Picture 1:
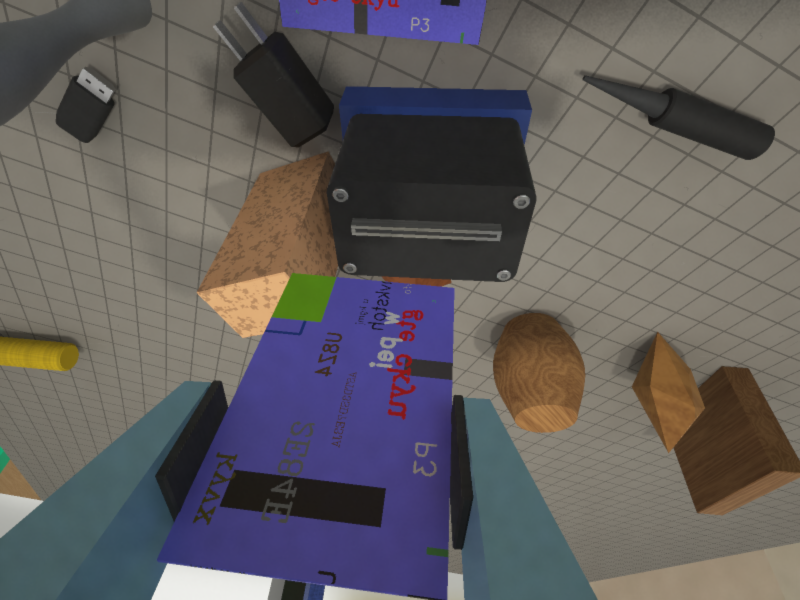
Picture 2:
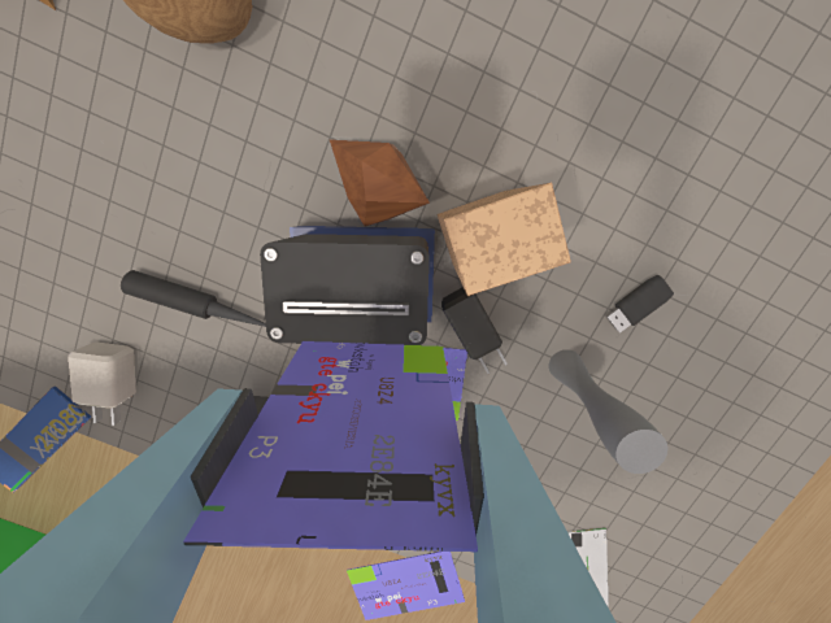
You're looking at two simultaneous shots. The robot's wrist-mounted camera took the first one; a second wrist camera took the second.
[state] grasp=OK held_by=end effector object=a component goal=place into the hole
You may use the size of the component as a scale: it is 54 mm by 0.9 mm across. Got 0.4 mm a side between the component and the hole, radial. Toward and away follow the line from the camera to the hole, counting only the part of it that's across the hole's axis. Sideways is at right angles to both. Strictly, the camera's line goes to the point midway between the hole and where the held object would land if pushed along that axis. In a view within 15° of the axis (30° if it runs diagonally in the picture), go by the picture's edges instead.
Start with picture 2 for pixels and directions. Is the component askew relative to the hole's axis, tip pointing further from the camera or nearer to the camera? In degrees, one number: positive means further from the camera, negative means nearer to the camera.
-4

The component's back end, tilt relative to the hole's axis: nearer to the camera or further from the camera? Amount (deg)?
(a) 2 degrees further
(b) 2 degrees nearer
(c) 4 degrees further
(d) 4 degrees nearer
c

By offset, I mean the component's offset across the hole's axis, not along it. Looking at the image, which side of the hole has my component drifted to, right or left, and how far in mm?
Right, 17.2 mm

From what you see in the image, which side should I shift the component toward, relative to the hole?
The left

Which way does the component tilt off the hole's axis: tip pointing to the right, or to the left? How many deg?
5 degrees left

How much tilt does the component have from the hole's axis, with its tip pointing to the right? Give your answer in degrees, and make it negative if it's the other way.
-5

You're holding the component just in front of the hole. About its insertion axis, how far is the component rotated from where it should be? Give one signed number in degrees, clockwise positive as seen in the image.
+2°

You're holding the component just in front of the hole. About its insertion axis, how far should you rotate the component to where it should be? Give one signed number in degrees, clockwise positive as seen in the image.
-2°
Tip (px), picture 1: (372, 280)
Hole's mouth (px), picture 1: (425, 233)
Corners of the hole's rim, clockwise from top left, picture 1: (356, 228), (495, 234), (495, 238), (356, 232)
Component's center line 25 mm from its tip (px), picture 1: (358, 336)
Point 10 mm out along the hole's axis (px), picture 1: (424, 250)
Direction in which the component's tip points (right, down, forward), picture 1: [0.11, -0.66, 0.74]
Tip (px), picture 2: (373, 344)
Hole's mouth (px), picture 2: (346, 308)
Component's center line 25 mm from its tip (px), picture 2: (366, 377)
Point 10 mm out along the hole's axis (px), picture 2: (341, 314)
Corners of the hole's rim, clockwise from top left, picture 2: (288, 305), (404, 308), (404, 312), (288, 309)
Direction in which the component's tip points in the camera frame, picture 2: [-0.01, -0.36, 0.93]
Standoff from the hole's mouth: 32.3 mm
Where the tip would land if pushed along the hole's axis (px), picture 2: (381, 321)
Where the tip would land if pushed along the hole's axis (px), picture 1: (382, 220)

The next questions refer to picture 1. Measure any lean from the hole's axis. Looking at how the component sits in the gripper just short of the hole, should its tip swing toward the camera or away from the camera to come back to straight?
Its tip should swing 6° toward the camera.

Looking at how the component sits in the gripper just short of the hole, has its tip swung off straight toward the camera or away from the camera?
Its tip has swung 6° away from the camera.

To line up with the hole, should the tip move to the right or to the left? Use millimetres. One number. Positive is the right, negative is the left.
17.0

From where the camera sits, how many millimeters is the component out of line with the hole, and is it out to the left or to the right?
17.0 mm, to the left
